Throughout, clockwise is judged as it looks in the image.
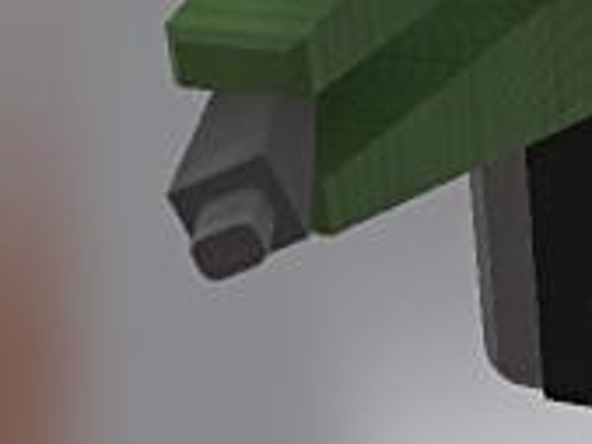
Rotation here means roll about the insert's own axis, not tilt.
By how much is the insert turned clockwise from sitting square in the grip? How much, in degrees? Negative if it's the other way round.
-19
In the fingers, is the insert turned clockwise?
No
